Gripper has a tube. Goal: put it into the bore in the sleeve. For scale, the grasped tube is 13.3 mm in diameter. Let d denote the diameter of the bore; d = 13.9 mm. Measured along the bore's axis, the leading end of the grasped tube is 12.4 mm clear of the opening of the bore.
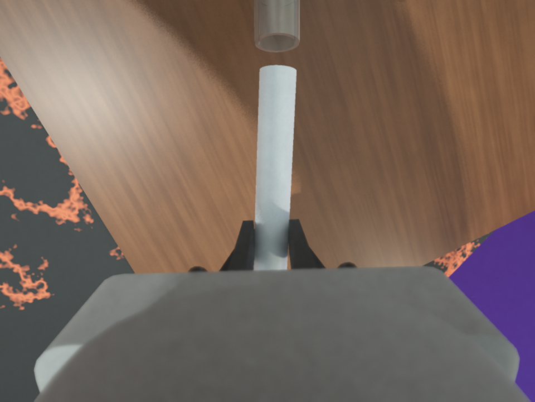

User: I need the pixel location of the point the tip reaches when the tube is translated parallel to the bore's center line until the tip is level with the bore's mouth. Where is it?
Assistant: (277, 35)
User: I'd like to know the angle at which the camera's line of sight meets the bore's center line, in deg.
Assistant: 68
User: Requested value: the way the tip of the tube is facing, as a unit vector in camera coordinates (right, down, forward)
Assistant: [0.04, -0.99, -0.14]
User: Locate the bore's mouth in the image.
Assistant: (276, 43)
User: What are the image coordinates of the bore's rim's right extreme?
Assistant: (295, 42)
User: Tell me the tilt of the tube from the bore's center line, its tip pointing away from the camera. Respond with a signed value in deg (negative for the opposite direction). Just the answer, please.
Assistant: -3
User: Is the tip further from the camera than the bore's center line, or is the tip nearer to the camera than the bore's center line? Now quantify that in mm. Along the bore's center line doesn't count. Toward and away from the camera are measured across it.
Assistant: 6.9 mm nearer
